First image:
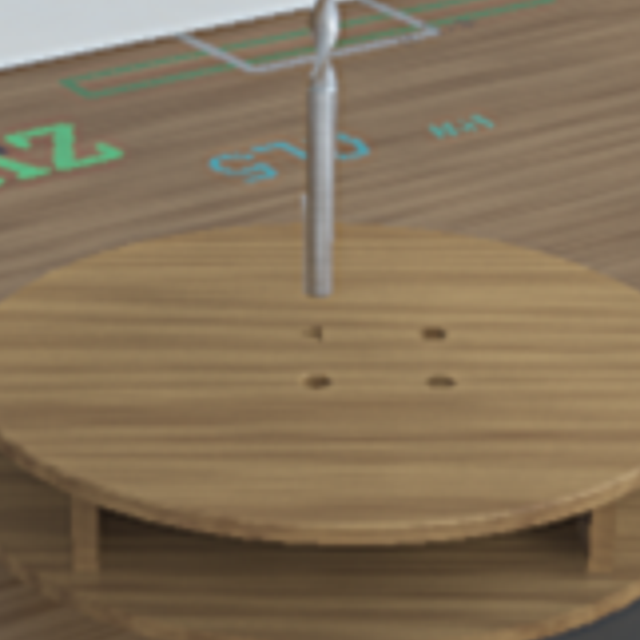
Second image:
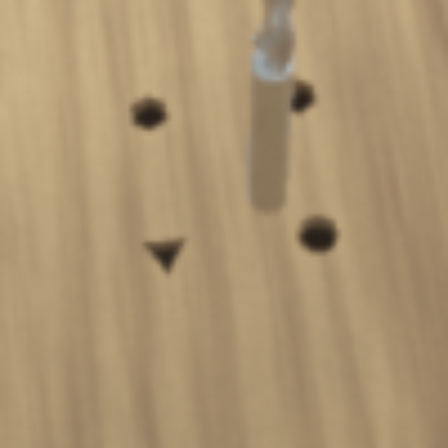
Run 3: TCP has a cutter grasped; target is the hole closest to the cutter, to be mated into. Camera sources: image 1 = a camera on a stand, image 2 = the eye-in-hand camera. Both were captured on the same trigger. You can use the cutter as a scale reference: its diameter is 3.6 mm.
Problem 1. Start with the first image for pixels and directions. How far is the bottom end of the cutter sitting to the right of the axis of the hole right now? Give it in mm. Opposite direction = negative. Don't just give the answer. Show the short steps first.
Bottom at [317, 294], hole at [315, 381]
Gap along the axis ≈ 9.8 mm
Pushed straight in, it lands at [315, 365]
Its miss has a component of 0.2 px to the right
Scale that way ≈ 7.93 px/mm
Offset = 0.2 / 7.93 = 0.0 mm
Answer: 0.0

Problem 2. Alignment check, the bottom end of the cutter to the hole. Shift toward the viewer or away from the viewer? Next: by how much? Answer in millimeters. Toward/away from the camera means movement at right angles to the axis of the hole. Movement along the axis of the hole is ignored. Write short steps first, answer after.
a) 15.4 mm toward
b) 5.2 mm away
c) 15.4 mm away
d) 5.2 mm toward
The first image: bottom at [317, 294], hole at [315, 381]
The second image: bottom at [268, 198], hole at [318, 234]
Let g be the gap along the axis, d the offset away from the first image's camera, and s the offset to the right in the first image
s ≈ 0.0 mm
In the first image it looks 11.0 mm out along the axis: 0.91 g + 0.41 d = 11.0
In the second image it looks -5.1 mm across the axis (right is positive): -0.98 d - 0.19 s = -5.1
Solving: g = 9.7 mm, d = 5.2 mm
Answer: d

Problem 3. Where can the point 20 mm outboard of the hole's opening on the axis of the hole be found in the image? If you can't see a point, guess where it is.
[318, 233]

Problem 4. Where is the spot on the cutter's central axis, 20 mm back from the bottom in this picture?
[320, 144]

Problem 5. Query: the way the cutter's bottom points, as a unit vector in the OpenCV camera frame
[-0.04, 0.91, 0.41]

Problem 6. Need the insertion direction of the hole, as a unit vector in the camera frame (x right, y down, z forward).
[-0.04, 0.91, 0.41]

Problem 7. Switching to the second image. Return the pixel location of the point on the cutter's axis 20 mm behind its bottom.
[270, 102]

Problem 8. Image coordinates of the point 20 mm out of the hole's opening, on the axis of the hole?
[326, 147]

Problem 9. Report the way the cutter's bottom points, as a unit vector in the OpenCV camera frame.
[0.05, 0.38, 0.92]

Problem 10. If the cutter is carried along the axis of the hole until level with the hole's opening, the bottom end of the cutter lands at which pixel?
[266, 238]
